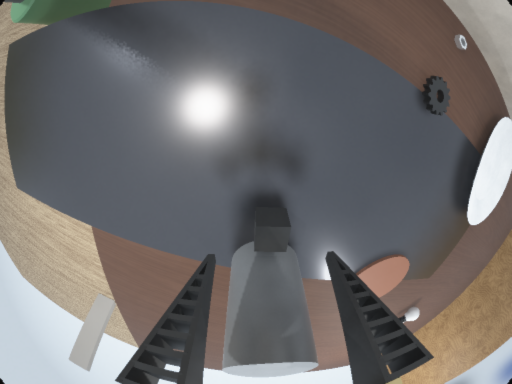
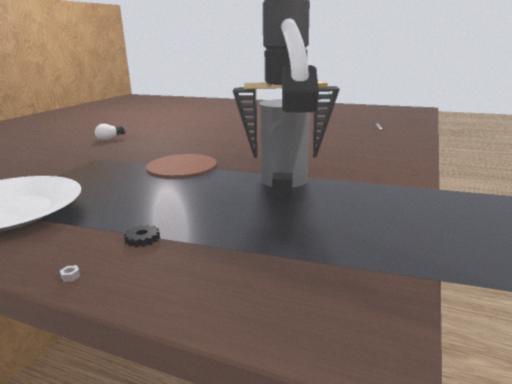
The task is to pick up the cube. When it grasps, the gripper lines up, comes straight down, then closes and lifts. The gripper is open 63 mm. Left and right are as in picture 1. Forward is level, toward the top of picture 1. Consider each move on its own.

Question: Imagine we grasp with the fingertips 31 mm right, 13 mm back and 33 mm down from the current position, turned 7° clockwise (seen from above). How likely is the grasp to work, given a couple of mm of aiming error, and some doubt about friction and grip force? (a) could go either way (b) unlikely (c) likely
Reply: b

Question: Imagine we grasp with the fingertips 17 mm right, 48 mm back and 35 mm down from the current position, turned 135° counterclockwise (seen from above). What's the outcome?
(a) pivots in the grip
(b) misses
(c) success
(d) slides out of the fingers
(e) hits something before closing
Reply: e

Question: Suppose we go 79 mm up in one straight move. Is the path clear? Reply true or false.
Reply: true

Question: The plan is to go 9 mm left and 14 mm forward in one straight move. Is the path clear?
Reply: Yes.
